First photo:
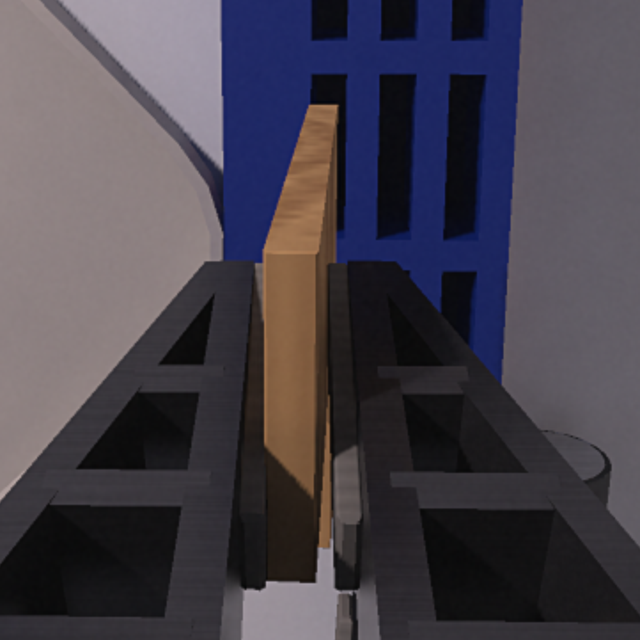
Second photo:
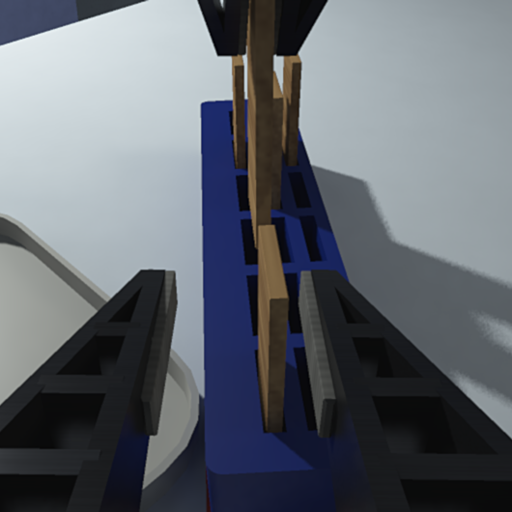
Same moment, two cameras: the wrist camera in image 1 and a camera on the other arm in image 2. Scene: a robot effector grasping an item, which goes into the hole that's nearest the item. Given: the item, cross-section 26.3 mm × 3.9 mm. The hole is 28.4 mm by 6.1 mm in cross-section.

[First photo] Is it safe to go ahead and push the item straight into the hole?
Yes. It's lined up and straight, so guide it straight in.
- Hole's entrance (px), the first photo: [328, 157]
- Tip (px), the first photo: [322, 197]
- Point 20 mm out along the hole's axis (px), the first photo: [324, 182]
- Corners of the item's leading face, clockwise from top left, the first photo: [309, 104], [337, 104], [335, 286], [308, 286]
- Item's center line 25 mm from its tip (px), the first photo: [316, 243]
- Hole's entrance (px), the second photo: [258, 303]
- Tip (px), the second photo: [258, 220]
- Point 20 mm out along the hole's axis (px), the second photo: [258, 255]
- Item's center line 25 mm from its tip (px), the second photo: [259, 141]
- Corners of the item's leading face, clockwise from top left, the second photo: [248, 196], [261, 196], [270, 248], [255, 249]
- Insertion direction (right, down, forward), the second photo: [0.04, 0.78, 0.63]
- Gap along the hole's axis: 32 mm
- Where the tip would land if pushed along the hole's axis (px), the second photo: [258, 302]
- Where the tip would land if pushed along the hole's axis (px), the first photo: [328, 155]
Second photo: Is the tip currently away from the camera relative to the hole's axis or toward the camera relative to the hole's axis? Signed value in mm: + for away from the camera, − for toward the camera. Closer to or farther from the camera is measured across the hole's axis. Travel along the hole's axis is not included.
0
